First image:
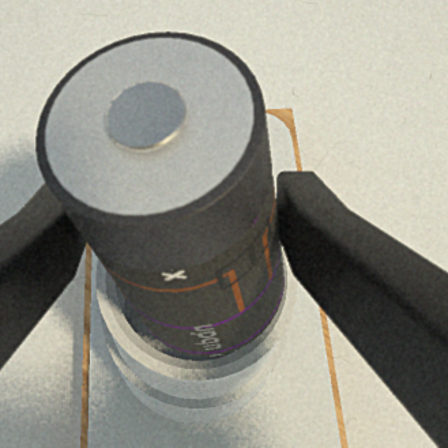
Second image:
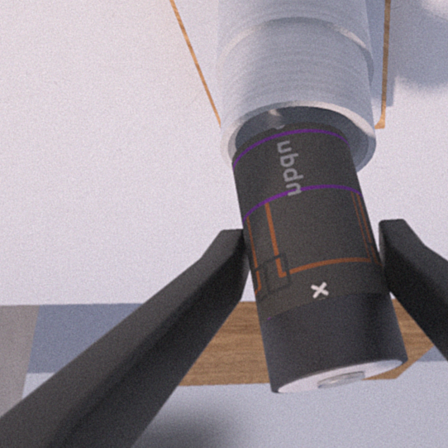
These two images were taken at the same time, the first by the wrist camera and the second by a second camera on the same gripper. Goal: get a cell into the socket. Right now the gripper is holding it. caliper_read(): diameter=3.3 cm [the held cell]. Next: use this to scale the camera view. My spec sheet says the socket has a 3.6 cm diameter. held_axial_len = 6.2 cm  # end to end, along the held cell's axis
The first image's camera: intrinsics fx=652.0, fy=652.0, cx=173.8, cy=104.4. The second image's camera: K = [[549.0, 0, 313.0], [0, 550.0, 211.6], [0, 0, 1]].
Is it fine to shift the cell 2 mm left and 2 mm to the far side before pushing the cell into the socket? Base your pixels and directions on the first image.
Not yet. Swing the cell's rear end 9° right and 3° to the near side, pivoting on its tip. Then make that move, and guide it straight in.
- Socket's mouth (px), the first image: (196, 272)
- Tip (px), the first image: (207, 277)
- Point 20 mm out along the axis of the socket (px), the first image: (197, 241)
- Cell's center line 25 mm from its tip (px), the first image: (188, 227)
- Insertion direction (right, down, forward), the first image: [0.02, 0.53, 0.85]
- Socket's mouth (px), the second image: (298, 150)
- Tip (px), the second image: (290, 155)
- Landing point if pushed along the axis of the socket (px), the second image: (290, 147)
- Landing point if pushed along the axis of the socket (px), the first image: (206, 281)
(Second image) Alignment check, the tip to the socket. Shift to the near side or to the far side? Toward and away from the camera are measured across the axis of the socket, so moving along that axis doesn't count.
Far side
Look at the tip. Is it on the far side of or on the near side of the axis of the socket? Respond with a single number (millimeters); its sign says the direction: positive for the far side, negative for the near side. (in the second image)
-2
